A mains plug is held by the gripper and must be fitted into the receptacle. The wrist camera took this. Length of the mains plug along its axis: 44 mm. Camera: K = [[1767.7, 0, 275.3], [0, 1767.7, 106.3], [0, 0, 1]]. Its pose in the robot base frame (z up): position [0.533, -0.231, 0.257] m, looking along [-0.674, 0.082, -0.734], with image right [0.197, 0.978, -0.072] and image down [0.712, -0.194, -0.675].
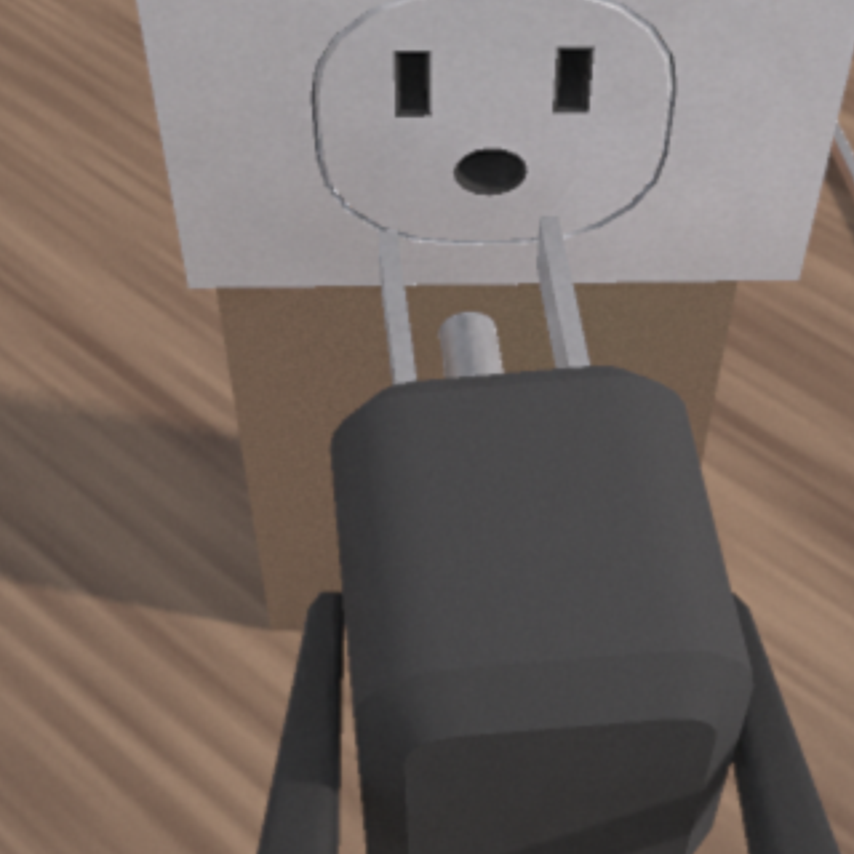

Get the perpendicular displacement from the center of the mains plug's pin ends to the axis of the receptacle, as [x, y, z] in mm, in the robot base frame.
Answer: [0.5, 2.2, 8.9]
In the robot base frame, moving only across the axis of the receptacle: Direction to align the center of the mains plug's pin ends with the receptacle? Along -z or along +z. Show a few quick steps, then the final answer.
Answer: Move right ≈ 2.7 mm, along [0.23, 0.97, 0.04]
Move farther from the camera ≈ -8.8 mm, along [0.01, 0.04, -1.00]
z: 2.7 × 0.04 + -8.8 × -1.0 = 8.9 mm
=> +z
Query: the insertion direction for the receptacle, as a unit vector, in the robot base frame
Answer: [-0.97, 0.23, 0.00]
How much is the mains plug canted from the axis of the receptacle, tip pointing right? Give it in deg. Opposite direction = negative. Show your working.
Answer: Tip at x=466, y=283
30 mm back along its center line: x=520, y=623
If it were straight, that would be at x=481, y=624
The difference has a component of 39.2 px right
At about 14.25 px/mm, that's 39.2 / 14.25 = 2.8 mm
Its tail end leans asin(2.8 / 30) = 5° that way, so its tip points left
=> -5
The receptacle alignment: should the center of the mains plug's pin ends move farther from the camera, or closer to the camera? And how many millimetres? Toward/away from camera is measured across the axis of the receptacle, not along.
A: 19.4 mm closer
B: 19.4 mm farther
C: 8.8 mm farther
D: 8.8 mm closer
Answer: D
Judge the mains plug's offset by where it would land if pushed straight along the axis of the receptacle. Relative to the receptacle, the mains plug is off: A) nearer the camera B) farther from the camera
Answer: B
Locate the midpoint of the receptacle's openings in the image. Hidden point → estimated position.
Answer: x=491, y=125
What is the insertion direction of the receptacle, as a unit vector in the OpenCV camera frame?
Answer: [0.04, -0.74, 0.67]
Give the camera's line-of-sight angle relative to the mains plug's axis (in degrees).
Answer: 54
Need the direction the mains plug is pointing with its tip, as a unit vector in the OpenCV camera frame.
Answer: [-0.05, -0.73, 0.68]
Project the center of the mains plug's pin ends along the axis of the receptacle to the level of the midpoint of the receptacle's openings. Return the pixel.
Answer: x=462, y=195
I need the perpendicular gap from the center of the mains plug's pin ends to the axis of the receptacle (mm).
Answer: 9.2
